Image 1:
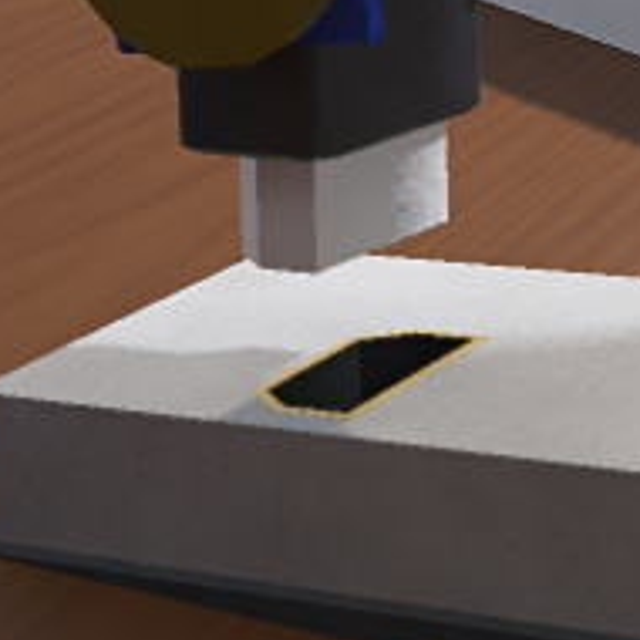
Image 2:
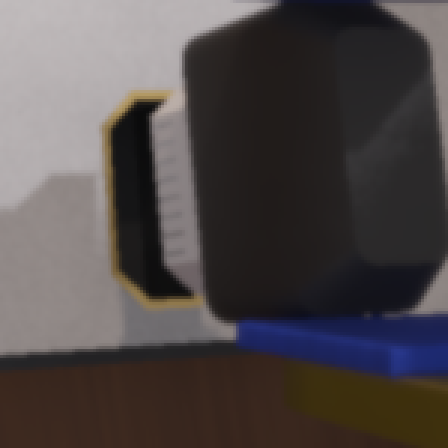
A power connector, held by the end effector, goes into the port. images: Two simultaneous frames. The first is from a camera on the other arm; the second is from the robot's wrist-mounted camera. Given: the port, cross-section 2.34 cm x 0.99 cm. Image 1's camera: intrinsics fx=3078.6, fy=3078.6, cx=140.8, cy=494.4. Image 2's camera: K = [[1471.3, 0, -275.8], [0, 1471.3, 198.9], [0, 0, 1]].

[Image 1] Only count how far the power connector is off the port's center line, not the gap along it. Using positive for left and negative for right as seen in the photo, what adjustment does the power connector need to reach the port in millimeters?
-1.7 mm

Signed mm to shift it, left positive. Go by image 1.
-1.7 mm

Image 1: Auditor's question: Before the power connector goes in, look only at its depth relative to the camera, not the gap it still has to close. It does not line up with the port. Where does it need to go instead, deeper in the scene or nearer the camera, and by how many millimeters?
Nearer the camera, 0.9 mm

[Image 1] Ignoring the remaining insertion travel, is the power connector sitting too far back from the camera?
Yes.

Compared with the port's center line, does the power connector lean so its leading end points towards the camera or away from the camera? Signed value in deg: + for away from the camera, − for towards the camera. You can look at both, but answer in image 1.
-2

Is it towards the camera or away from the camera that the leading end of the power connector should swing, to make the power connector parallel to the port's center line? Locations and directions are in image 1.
away
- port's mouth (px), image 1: (363, 370)
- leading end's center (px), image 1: (337, 243)
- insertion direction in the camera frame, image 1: [0.07, 0.95, 0.32]
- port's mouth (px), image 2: (150, 198)
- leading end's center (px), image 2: (193, 191)
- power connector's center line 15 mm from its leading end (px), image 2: (284, 170)
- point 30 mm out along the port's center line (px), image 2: (327, 171)
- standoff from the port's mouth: 11.0 mm
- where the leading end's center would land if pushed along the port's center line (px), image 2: (136, 199)
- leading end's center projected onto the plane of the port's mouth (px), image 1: (343, 368)
